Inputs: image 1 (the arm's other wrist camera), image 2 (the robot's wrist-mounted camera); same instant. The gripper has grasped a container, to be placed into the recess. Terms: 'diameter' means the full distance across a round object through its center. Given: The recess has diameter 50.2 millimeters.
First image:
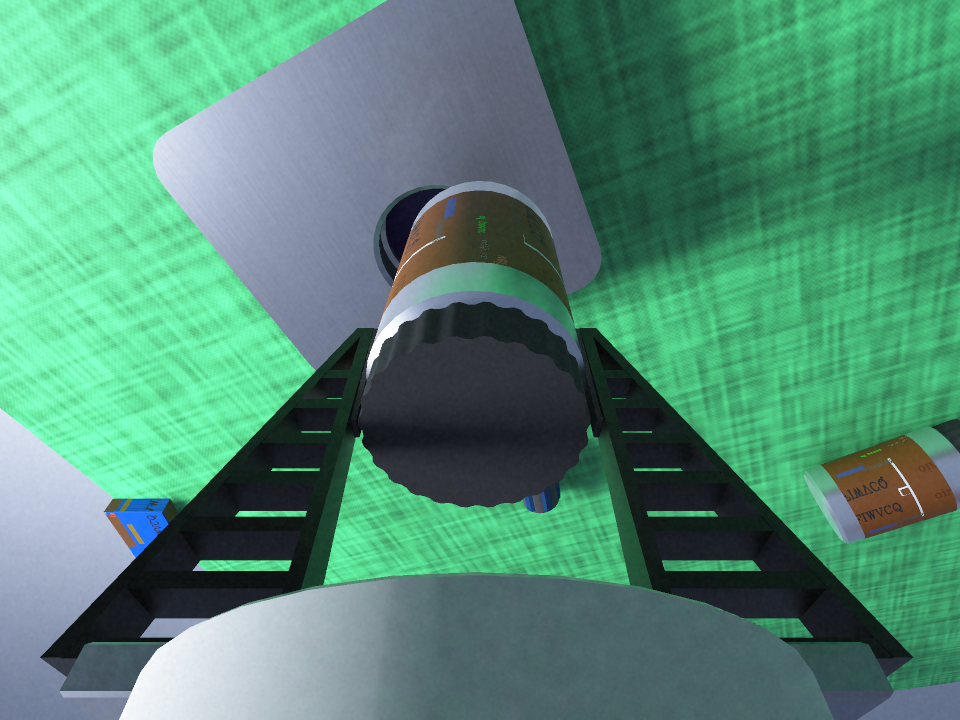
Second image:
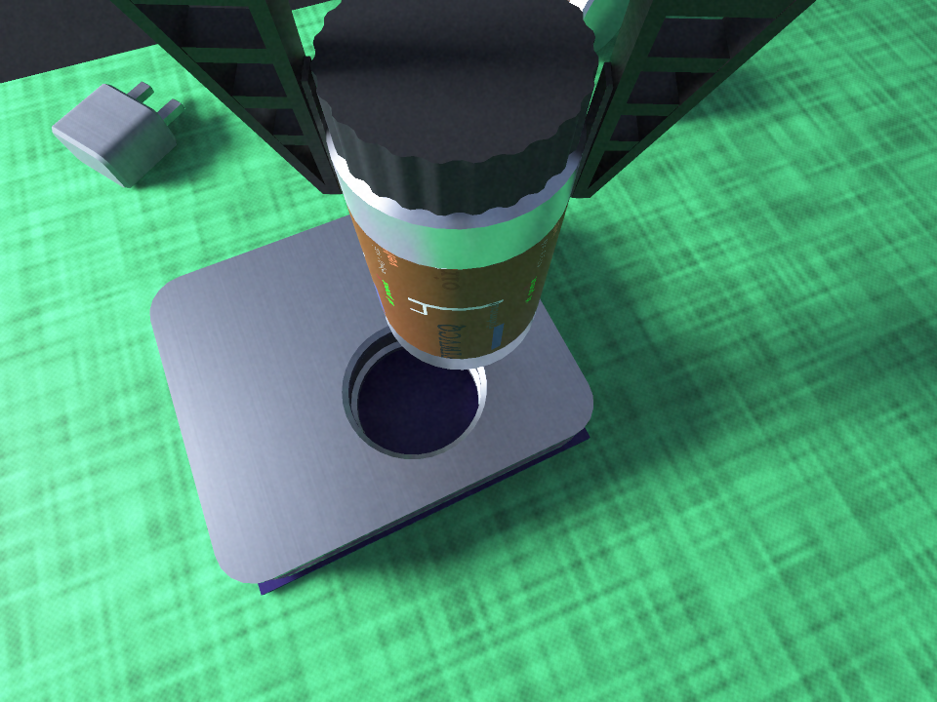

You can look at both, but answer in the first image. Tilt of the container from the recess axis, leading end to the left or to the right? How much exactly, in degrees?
Right, 1°

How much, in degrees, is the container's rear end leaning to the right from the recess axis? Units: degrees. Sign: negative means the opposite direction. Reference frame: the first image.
-1

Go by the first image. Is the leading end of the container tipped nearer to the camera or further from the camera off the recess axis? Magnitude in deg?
Further, 1°

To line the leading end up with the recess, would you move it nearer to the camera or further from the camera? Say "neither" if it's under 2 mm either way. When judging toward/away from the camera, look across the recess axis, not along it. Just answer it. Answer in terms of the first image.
Further
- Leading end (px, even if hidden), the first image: [480, 252]
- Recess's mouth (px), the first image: [439, 251]
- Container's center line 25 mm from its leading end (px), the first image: [479, 287]
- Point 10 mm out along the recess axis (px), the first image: [438, 262]
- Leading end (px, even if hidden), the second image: [460, 301]
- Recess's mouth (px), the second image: [414, 386]
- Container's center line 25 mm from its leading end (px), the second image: [459, 258]
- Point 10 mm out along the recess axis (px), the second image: [412, 378]
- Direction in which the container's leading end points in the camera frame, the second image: [0.00, 0.36, 0.93]
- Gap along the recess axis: 38.0 mm
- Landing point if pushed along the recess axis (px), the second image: [459, 344]
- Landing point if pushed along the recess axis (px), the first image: [480, 210]

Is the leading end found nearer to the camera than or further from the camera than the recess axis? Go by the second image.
Further
